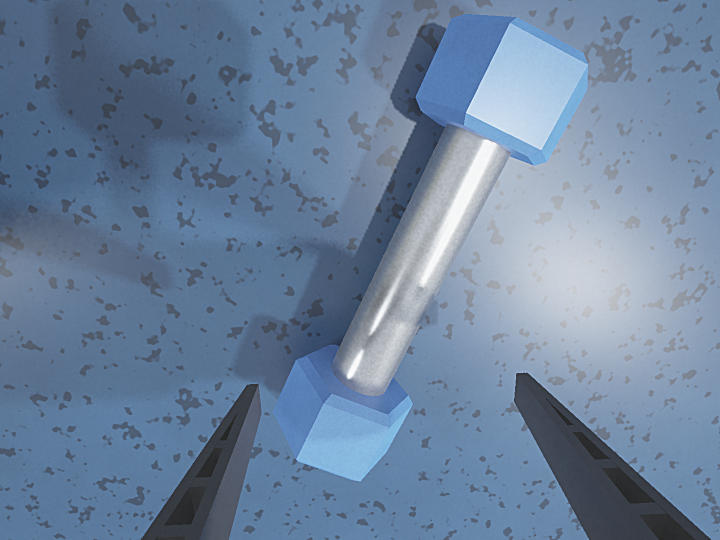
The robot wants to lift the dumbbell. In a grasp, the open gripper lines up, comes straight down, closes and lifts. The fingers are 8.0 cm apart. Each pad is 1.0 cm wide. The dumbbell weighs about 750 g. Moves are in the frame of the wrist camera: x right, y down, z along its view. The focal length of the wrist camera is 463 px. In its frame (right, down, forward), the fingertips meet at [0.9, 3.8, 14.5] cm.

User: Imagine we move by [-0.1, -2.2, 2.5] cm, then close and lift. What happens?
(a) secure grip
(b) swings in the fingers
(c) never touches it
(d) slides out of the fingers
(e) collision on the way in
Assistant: d

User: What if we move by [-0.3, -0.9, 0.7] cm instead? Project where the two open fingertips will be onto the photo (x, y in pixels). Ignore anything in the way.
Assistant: [254, 364] and [497, 354]

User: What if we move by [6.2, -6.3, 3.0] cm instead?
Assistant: [441, 209] and [652, 202]
